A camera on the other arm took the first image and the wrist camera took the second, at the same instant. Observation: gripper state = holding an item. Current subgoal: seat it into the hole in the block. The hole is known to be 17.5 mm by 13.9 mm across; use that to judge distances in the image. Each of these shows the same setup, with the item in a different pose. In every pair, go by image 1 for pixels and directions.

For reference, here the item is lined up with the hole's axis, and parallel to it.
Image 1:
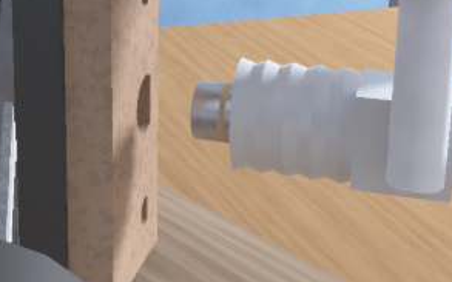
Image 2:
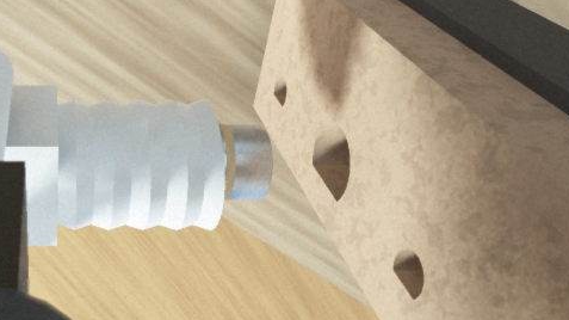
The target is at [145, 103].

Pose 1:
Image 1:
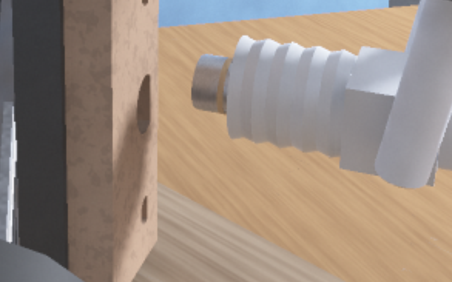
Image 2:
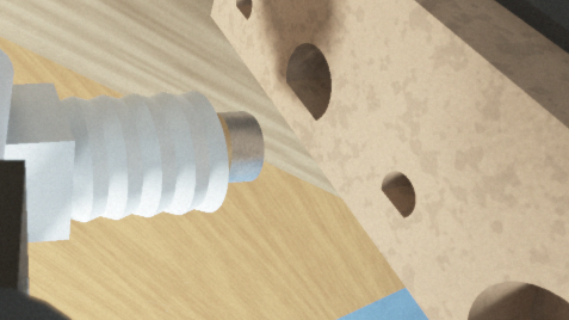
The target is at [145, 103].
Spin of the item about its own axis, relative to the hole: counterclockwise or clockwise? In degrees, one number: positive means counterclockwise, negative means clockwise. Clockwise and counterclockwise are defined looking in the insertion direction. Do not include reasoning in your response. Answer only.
12
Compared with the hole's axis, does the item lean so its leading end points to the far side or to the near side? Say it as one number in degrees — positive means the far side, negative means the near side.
3
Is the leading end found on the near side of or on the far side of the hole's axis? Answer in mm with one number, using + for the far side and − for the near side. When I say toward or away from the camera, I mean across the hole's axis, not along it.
11.8
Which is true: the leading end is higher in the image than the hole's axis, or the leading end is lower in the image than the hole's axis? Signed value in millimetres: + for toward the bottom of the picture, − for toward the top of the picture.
-8.2
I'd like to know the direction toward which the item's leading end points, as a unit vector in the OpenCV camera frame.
[-0.90, -0.14, 0.41]

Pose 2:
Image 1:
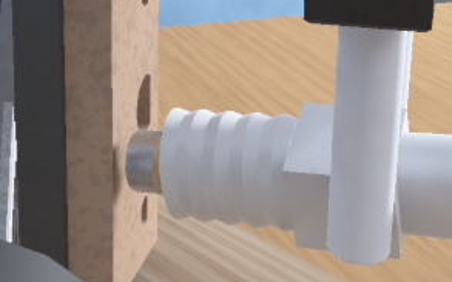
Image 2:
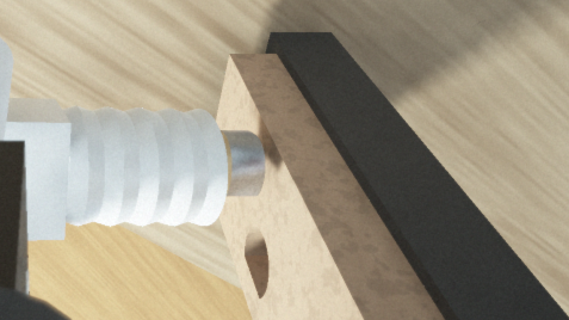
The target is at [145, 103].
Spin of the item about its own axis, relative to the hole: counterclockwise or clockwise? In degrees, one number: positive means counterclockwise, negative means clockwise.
22
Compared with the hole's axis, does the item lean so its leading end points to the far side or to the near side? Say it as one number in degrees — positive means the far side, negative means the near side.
6
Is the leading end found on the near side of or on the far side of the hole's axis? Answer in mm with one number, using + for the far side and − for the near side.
-19.6
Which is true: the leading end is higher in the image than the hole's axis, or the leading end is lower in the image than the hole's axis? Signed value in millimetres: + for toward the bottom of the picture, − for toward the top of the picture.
15.8
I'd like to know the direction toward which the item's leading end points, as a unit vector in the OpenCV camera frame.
[-0.89, -0.02, 0.46]

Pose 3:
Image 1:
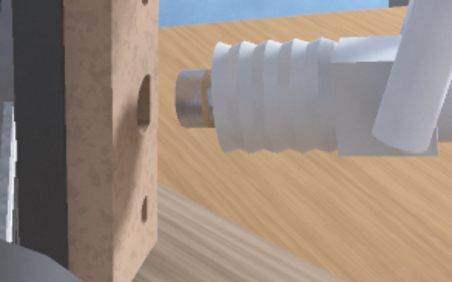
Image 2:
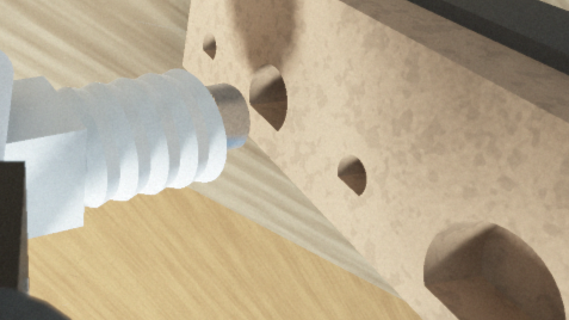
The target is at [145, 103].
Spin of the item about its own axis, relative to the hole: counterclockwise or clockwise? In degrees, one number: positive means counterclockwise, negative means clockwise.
0
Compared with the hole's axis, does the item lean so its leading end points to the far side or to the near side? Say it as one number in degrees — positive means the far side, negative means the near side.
3
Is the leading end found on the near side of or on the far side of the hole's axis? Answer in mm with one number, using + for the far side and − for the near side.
1.9
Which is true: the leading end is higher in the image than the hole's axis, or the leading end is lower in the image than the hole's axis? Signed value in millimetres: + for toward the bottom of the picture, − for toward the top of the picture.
-2.5
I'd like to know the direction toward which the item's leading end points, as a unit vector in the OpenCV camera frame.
[-0.92, 0.05, 0.40]

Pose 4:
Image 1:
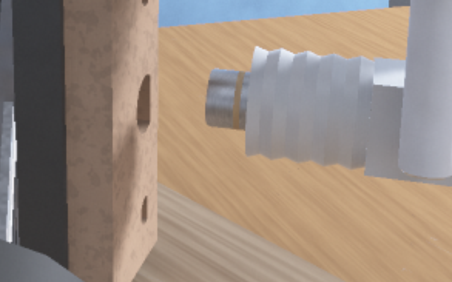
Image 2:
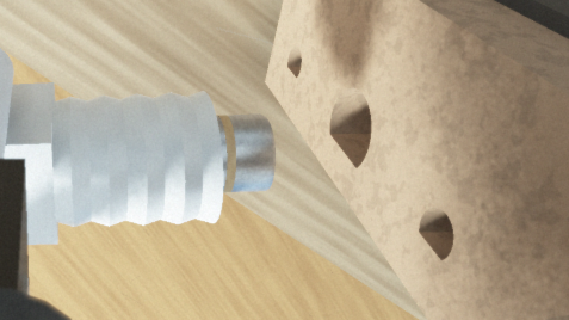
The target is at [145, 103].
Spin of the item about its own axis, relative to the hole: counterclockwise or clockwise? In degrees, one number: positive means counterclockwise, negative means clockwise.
0
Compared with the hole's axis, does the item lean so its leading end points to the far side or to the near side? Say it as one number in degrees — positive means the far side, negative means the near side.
-4
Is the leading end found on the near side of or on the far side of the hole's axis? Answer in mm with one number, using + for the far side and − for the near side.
3.3
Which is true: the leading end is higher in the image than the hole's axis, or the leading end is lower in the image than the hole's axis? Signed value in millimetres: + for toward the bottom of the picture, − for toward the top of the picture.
-3.9
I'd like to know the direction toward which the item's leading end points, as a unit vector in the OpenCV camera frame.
[-0.95, -0.09, 0.29]

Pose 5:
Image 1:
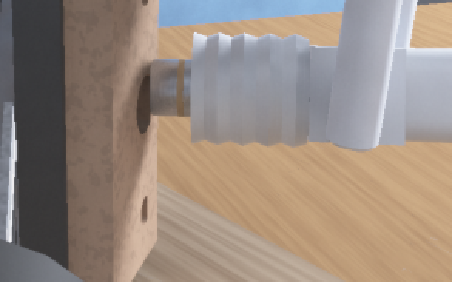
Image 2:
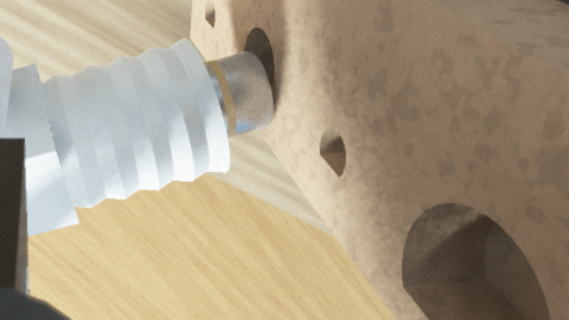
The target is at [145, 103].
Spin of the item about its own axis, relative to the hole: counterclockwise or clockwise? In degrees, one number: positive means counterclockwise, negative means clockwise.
-16
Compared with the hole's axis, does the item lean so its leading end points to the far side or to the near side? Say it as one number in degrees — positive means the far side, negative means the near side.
-9
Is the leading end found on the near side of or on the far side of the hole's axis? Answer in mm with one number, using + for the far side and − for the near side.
0.7
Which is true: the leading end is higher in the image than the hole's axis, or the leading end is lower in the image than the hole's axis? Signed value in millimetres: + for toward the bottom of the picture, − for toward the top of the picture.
-5.1
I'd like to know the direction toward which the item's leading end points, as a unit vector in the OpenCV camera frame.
[-0.98, -0.02, 0.20]
